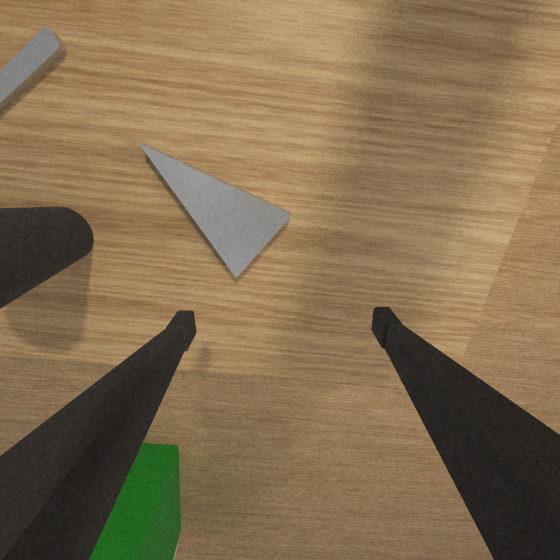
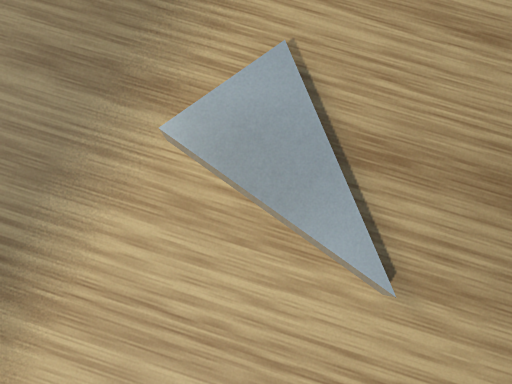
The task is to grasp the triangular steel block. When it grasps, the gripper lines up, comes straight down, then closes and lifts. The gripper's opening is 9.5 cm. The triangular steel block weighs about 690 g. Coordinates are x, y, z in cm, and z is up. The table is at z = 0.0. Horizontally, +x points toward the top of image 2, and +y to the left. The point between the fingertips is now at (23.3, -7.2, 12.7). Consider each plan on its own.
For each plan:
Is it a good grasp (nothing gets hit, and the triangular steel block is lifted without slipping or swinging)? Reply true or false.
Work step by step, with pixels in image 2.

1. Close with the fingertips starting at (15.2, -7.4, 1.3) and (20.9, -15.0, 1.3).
Open fingertips: (194, 219) and (352, 103)
Their height above the table: 1.3 cm
Way in: clear.
The fingers overlap it by 0.5 cm from their tips.
Width at the pads: 5.2 cm
Once gripped, the pads press on it about 15° from head-on.
Weight: about 690 g
Center of mass: (275, 154), 0.3 cm horizontally from the middle of where it's gripped
The pads can hold that.
Answer: true

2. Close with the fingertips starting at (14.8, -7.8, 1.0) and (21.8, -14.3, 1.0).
Open fingertips: (204, 228) and (335, 89)
Their height above the table: 1.0 cm
Way in: clear.
The fingers overlap it by 0.8 cm from their tips.
Width at the pads: 5.4 cm
Once gripped, the pads press on it about 15° from head-on.
Weight: about 690 g
Center of mass: (275, 154), 0.2 cm horizontally from the middle of where it's gripped
The pads can hold that.
Answer: true
